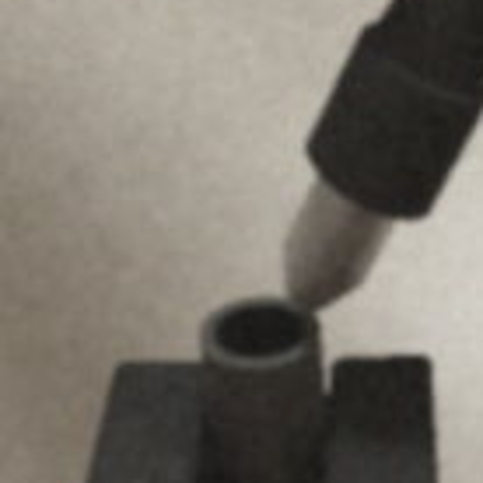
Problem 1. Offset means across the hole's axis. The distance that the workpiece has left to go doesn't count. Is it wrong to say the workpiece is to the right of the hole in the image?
No

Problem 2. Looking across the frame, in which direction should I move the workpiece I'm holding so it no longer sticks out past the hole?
To the left.

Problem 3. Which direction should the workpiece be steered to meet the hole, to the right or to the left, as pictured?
It should be steered to the left.

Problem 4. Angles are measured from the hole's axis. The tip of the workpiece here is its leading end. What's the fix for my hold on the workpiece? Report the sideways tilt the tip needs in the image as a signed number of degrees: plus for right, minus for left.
29°

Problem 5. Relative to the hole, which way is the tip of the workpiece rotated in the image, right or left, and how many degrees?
Left, 29 degrees

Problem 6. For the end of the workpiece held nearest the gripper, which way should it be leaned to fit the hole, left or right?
left

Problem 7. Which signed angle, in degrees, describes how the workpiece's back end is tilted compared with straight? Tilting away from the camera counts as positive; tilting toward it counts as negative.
+5°

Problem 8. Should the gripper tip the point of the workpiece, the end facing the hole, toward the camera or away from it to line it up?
Away from it

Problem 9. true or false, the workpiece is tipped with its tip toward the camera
true
